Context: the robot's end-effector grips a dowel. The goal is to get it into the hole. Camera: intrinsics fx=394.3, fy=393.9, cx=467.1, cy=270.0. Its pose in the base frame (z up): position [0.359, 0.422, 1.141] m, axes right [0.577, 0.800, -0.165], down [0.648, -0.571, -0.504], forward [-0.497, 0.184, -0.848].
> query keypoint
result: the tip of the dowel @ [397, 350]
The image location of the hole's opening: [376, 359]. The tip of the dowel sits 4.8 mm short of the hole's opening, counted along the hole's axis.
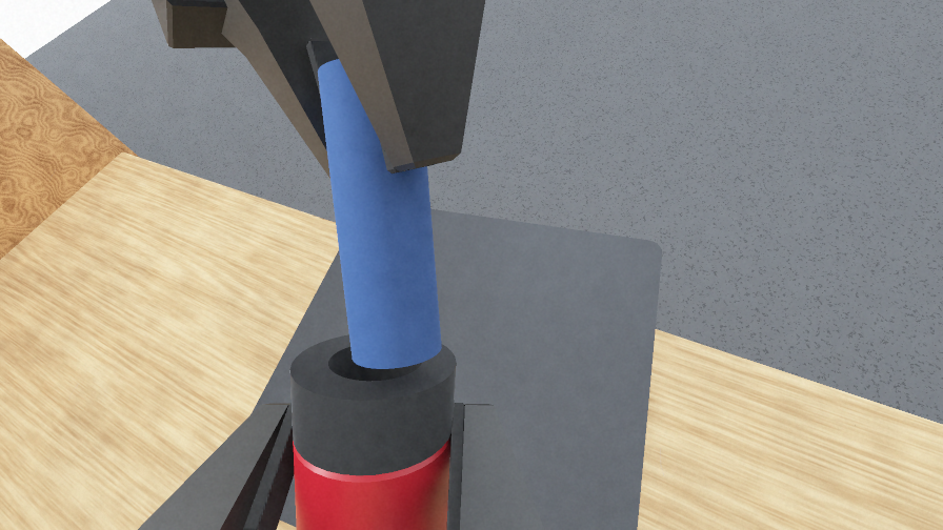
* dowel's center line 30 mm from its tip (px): [377, 149]
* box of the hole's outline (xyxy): [328, 342, 422, 380]
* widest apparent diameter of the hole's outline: 94 px
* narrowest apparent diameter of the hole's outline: 38 px
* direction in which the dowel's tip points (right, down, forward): [0.06, 0.98, 0.17]
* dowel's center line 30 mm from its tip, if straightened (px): [401, 148]
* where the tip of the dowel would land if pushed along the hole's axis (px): [397, 379]
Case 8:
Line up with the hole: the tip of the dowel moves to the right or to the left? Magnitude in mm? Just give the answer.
left, 3.3 mm
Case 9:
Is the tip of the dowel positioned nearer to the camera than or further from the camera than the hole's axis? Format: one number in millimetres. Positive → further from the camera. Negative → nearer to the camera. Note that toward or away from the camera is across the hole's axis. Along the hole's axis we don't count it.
-7.7
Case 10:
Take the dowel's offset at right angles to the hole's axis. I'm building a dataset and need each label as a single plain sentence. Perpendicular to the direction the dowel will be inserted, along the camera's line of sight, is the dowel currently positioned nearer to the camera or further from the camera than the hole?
It is positioned nearer to the camera.
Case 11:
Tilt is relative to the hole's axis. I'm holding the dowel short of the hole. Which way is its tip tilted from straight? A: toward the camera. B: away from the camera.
A
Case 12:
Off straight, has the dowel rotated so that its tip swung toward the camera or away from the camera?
Toward the camera
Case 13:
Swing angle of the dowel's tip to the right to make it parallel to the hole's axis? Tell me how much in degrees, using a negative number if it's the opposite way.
-6
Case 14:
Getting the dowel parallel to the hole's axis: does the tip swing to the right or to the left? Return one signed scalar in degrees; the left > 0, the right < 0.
6
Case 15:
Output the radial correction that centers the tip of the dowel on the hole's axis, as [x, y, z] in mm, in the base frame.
[-7.1, -1.7, -4.1]
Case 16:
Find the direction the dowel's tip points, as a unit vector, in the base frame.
[0.59, -0.48, -0.65]
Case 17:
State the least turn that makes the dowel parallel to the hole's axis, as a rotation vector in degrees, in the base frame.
[-3, 3, -5]
